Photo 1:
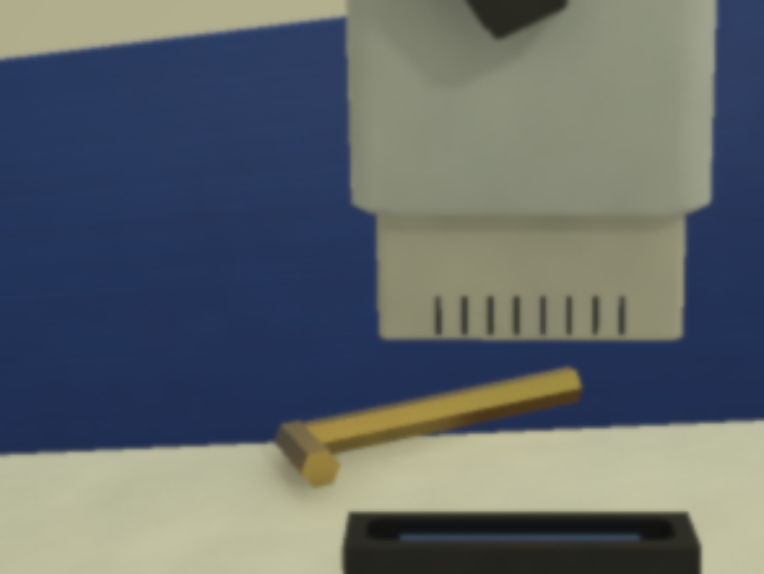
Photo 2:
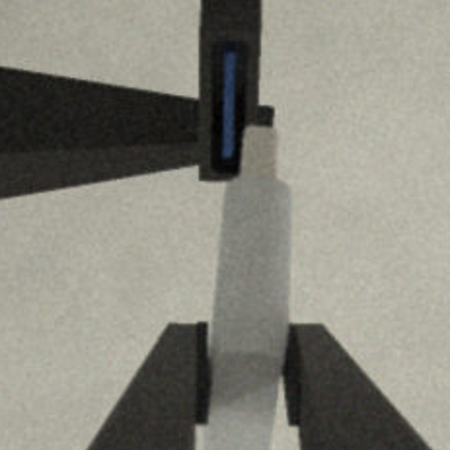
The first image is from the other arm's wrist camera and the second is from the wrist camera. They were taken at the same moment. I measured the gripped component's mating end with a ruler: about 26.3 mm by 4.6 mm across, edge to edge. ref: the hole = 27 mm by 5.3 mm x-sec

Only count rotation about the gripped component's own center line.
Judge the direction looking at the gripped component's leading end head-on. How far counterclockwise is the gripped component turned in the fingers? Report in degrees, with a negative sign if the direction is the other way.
2.8
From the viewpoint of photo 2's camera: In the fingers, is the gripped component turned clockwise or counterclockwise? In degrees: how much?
Clockwise, 2.8°
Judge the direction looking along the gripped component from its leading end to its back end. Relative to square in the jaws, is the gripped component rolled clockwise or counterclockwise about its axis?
Counterclockwise
